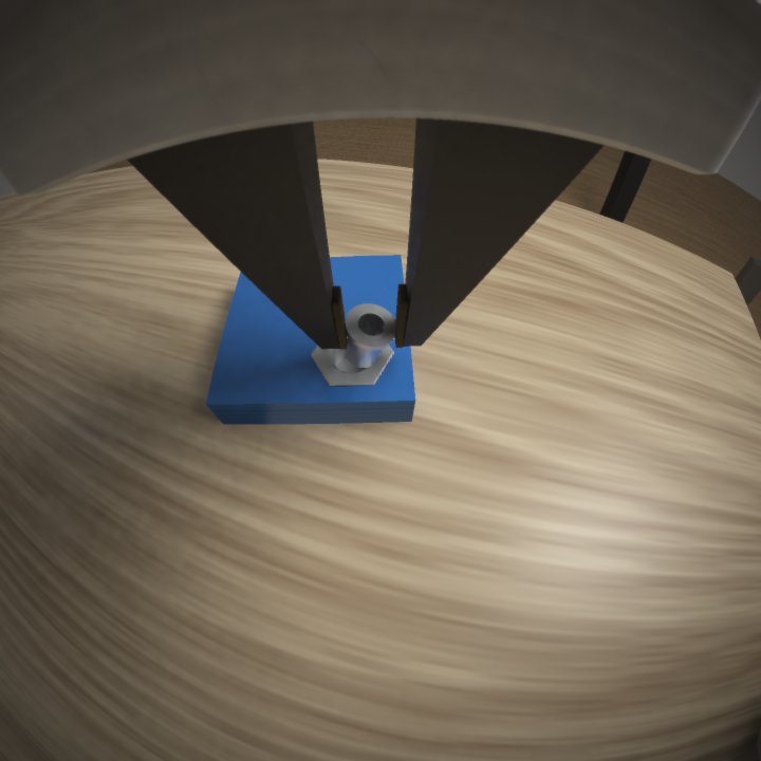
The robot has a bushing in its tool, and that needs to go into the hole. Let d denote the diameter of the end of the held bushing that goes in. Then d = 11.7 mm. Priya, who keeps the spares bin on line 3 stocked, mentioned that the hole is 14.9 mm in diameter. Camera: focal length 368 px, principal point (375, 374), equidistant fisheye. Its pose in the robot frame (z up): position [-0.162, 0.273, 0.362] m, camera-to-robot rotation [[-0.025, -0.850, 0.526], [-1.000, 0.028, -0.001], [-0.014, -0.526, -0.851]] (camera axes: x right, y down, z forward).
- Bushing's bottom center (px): (361, 352)
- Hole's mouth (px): (352, 352)
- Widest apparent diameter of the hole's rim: 43 px
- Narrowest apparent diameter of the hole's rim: 35 px
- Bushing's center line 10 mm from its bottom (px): (367, 335)
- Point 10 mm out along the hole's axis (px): (350, 334)
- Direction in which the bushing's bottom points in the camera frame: [-0.21, 0.47, 0.86]
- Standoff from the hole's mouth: 3.7 mm
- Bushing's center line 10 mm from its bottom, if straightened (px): (360, 334)
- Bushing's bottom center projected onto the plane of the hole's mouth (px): (362, 358)

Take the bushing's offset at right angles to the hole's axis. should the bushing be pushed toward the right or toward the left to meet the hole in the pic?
toward the left

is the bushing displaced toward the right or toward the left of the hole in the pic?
toward the right

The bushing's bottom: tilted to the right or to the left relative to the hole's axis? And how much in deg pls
12° left

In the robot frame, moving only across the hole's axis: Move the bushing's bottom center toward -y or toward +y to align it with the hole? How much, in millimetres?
3.6 mm +y

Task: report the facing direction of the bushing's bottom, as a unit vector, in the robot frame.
[0.06, 0.22, -0.97]

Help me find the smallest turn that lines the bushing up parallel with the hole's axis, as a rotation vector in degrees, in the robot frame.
[-13, 3, 0]

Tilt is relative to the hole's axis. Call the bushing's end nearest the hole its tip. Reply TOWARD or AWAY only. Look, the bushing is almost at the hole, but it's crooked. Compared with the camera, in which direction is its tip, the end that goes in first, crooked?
AWAY

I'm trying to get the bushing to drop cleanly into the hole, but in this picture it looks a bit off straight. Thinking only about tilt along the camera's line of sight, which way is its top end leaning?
Toward the camera

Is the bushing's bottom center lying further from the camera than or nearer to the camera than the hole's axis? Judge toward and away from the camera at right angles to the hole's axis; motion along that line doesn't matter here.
Nearer

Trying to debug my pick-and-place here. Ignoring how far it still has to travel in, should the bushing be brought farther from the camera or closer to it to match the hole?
Farther

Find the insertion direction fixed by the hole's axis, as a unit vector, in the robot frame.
[0.00, 0.00, -1.00]
